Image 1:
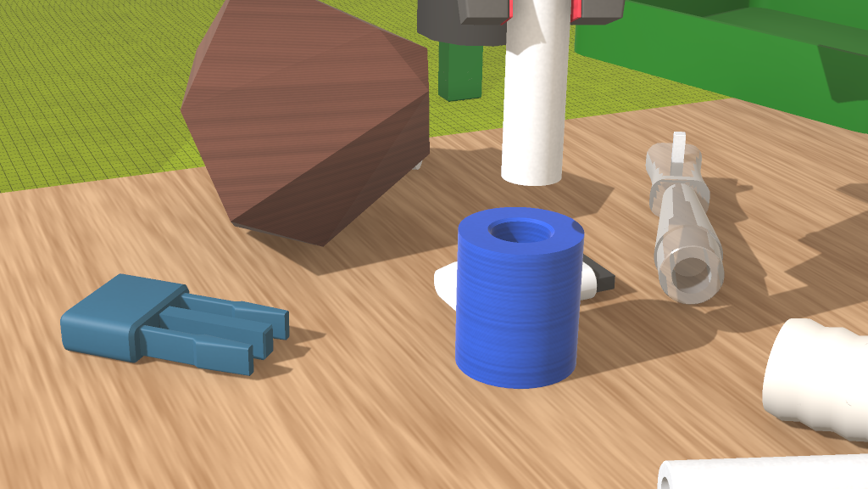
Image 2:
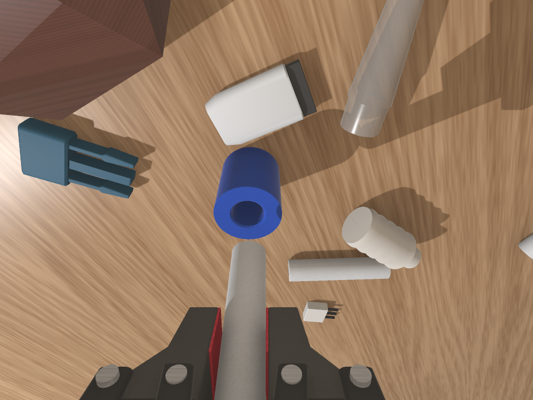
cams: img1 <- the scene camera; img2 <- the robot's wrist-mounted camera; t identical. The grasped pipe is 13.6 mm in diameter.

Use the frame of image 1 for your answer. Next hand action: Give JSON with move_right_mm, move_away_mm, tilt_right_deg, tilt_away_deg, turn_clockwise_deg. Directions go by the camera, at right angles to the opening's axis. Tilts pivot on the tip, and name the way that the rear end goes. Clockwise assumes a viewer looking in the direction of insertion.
{"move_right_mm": -1.8, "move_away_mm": 6.6, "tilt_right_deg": 0, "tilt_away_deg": -1, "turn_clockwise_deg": 0}

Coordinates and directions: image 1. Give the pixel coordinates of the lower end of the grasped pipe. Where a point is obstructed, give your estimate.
(531, 176)

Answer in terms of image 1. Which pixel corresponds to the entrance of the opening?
(521, 229)

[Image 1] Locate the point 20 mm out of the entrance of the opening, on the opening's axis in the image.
(524, 149)

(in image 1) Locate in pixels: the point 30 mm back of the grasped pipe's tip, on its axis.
(537, 45)

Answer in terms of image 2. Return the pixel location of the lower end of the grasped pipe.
(248, 252)

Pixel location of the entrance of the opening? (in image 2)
(247, 214)

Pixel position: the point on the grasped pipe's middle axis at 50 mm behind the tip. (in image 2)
(241, 387)

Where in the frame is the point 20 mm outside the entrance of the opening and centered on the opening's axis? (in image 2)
(245, 248)

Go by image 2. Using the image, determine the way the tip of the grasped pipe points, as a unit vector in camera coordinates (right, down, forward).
[-0.01, -0.58, 0.82]

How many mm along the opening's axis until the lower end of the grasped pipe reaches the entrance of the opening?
16 mm

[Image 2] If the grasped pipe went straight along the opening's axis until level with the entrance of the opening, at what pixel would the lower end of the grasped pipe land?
(250, 226)

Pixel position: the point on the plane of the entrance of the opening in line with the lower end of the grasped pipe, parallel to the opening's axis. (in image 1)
(528, 241)
